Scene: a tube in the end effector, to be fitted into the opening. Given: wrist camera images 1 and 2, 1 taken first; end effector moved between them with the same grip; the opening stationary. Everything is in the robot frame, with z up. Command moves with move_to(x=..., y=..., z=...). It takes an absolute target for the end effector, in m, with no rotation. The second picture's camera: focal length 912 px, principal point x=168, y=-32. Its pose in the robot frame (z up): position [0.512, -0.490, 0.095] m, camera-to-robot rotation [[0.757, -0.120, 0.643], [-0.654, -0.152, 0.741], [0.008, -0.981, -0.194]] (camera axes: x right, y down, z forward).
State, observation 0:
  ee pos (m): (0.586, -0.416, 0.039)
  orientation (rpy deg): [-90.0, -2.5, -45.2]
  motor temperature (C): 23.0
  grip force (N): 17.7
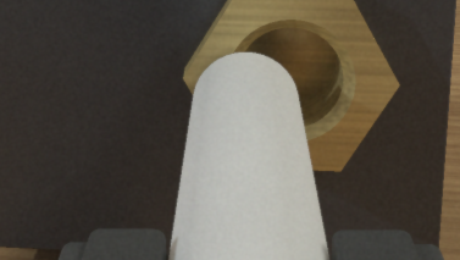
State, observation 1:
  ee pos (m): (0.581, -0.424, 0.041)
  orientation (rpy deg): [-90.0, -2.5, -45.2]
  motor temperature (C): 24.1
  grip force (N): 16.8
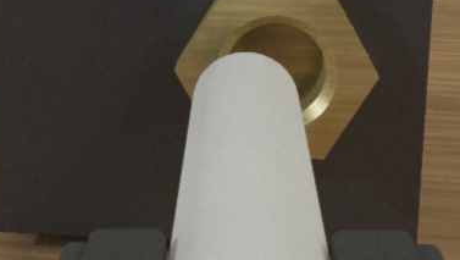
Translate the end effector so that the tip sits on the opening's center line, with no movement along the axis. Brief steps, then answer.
Now at (0.581, -0.424, 0.041)
Move by (0.004, -0.004, 0.002)
x: 0.581 + 0.004 = 0.585
y: -0.424 - 0.004 = -0.428
z: 0.041 + 0.002 = 0.043
So: move_to(x=0.585, y=-0.428, z=0.043)
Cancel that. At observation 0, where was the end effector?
(0.586, -0.416, 0.039)
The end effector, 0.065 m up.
move_to(x=0.581, y=-0.424, z=0.106)
